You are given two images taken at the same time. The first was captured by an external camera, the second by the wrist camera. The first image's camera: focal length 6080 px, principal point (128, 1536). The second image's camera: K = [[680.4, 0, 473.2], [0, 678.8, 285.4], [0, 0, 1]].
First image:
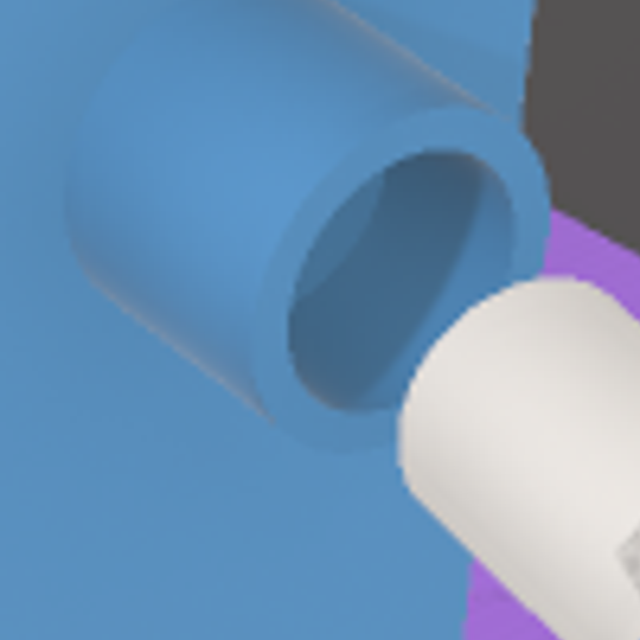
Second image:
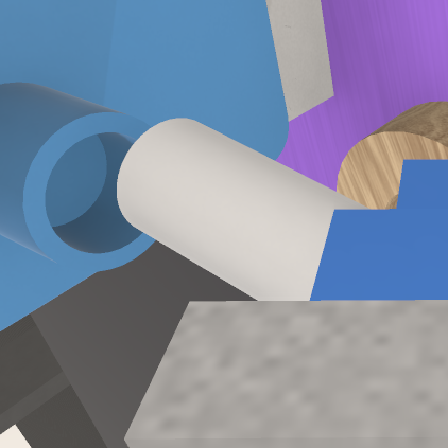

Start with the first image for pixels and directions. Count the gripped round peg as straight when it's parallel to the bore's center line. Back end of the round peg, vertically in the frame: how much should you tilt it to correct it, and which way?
5°, up
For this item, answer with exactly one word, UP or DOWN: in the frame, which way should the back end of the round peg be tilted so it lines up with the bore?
UP
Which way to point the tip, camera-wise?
Toward the camera.
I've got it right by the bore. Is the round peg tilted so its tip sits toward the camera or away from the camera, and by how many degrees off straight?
Tip away from the camera, 7°
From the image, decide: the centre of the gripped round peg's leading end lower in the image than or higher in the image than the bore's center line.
Lower
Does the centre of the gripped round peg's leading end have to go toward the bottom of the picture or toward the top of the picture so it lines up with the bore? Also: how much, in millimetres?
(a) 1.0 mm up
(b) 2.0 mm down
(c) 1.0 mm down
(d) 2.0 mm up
d
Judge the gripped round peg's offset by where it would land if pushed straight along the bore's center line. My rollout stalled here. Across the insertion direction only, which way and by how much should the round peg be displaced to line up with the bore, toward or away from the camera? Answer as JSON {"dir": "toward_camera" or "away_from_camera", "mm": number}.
{"dir": "toward_camera", "mm": 6.1}
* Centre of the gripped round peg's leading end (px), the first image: (518, 403)
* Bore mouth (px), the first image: (402, 282)
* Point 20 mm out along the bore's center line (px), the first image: (585, 415)
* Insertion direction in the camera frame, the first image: [-0.58, -0.56, 0.58]
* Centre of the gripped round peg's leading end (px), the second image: (171, 176)
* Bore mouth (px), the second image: (107, 194)
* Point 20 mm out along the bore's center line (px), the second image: (196, 231)
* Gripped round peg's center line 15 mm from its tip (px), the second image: (243, 216)
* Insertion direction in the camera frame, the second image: [-0.86, -0.33, 0.39]
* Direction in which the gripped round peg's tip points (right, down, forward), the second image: [-0.84, -0.44, 0.31]
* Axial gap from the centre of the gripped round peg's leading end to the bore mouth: 9.6 mm
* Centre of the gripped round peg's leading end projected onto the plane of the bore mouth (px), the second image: (130, 161)
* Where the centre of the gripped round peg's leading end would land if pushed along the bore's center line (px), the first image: (432, 340)
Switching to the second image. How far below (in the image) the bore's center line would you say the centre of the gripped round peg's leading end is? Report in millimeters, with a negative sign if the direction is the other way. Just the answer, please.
-6.3
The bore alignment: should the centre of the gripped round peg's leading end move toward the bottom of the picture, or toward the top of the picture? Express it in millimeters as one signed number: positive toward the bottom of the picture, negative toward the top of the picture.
6.3
